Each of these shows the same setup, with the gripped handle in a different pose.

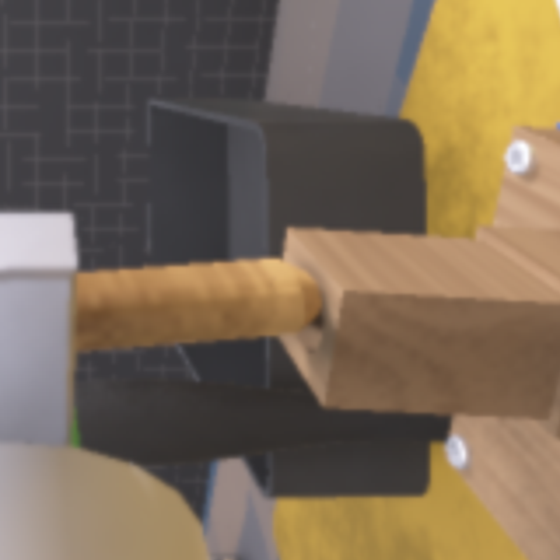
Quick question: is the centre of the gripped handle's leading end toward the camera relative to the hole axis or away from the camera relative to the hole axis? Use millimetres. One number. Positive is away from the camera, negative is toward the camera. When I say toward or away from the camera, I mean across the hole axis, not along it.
-4.8

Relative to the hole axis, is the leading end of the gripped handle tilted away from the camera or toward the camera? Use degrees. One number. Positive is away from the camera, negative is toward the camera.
2

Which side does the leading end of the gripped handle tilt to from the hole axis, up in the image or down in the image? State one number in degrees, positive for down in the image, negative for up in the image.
-7
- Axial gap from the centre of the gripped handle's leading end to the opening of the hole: 1.0 mm

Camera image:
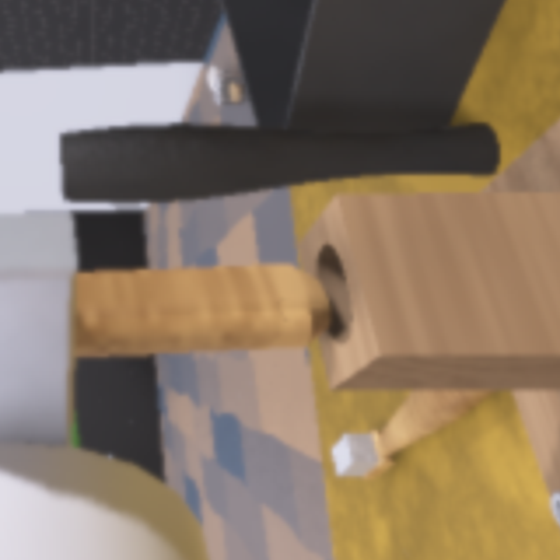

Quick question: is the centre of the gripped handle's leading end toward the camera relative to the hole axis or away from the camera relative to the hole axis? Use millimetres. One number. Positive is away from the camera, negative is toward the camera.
4.9

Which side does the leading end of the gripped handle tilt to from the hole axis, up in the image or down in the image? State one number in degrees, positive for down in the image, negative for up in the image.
-2
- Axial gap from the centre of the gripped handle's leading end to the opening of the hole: 0.3 mm

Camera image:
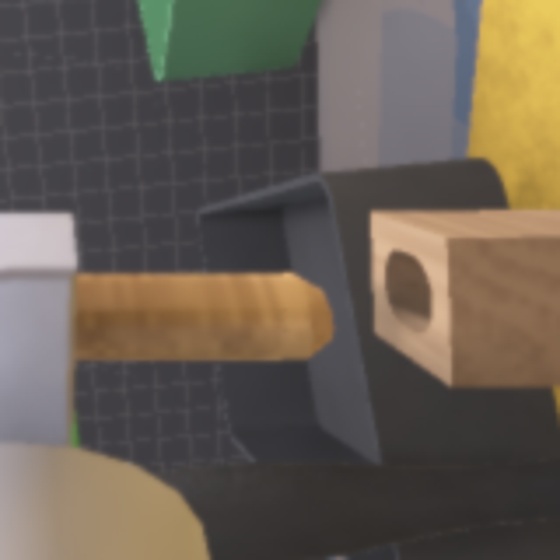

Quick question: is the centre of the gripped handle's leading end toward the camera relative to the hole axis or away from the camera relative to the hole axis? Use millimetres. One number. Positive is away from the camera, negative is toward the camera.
4.5

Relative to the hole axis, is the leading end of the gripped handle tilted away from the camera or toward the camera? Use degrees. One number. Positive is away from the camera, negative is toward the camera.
0

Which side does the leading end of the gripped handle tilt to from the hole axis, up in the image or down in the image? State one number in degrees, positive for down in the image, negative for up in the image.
0
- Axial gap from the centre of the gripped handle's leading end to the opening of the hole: 11.4 mm

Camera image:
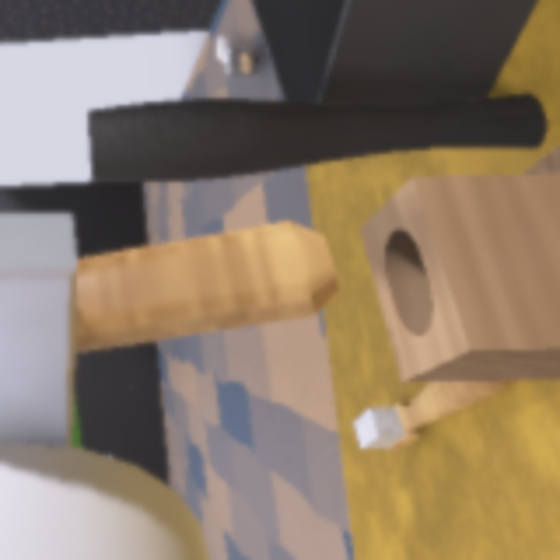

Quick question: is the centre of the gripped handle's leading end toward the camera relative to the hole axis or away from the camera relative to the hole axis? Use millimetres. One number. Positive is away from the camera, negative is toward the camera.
-1.1

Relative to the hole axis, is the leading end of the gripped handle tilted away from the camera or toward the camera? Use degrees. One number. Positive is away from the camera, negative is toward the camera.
-17

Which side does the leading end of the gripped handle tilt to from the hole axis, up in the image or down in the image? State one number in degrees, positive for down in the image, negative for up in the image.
-8
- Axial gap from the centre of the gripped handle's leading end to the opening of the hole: 11.2 mm

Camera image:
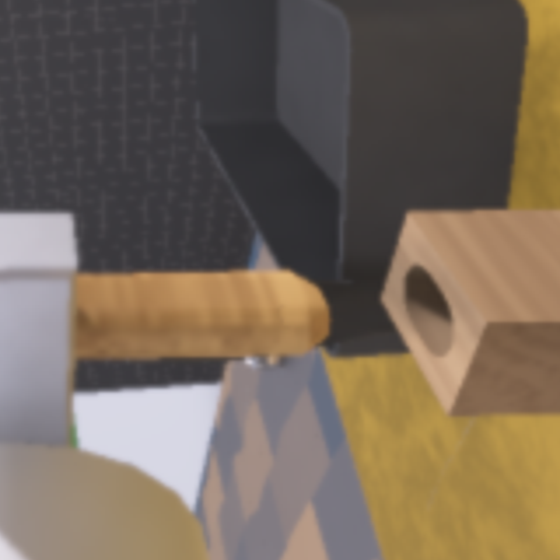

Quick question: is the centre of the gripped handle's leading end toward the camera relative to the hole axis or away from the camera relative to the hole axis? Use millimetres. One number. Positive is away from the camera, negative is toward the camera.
0.0

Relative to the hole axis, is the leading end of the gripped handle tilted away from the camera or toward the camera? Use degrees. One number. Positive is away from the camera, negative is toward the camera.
0

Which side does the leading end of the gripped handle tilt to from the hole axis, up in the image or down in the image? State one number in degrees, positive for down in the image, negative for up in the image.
0
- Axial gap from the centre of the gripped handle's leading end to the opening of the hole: 17.1 mm

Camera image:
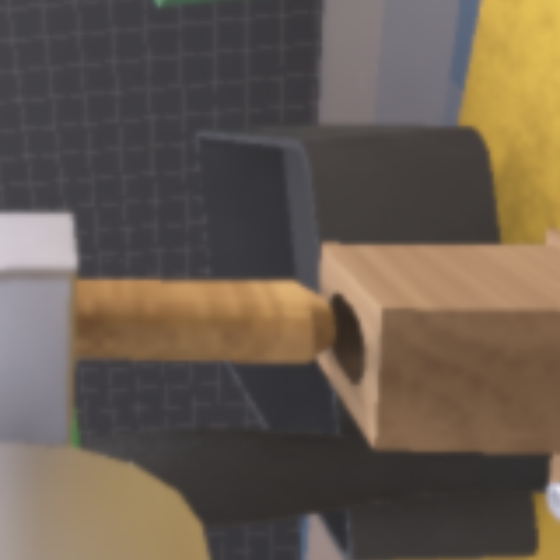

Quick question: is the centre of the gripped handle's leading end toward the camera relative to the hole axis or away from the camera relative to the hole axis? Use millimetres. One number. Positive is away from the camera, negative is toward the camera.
4.0

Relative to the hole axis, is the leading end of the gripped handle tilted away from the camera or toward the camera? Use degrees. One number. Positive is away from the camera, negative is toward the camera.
0

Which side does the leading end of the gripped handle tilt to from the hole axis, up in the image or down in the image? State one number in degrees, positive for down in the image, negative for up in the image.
0
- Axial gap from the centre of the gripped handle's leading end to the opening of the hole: 1.3 mm

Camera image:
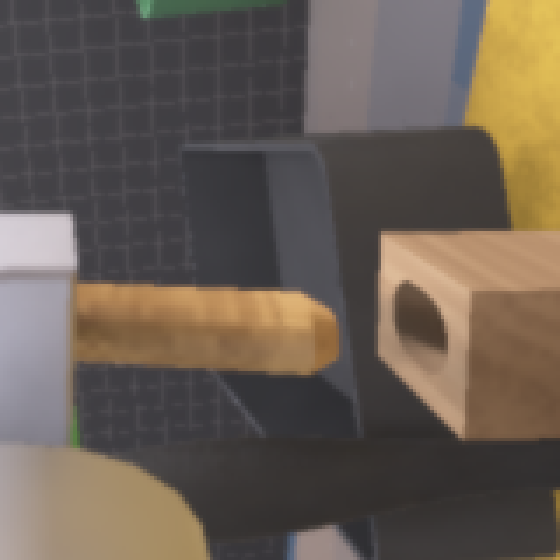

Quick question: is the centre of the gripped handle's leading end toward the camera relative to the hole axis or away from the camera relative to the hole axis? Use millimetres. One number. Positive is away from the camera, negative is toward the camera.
4.1

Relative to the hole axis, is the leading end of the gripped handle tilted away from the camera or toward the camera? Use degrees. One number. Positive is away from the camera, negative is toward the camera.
-7

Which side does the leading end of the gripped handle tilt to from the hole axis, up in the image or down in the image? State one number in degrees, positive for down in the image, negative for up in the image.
4
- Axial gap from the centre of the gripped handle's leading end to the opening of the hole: 11.0 mm

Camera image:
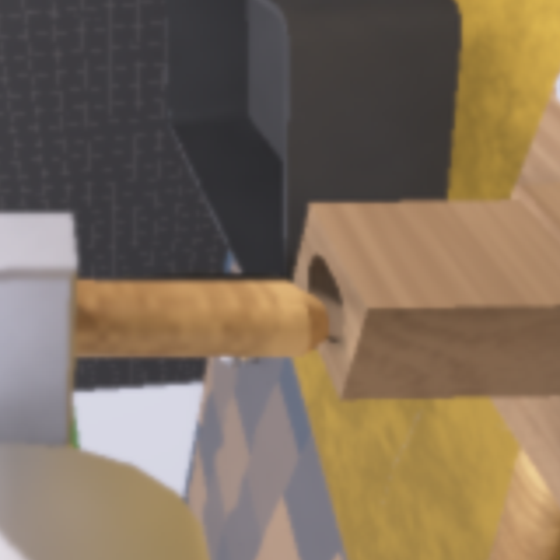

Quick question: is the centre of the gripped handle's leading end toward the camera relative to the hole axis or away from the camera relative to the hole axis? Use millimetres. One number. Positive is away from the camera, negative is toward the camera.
-2.7

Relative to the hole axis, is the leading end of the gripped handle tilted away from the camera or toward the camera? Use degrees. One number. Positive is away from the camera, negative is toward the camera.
1

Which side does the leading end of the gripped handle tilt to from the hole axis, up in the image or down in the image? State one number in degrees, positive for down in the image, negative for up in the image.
1
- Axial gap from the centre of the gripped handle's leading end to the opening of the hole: 2.5 mm
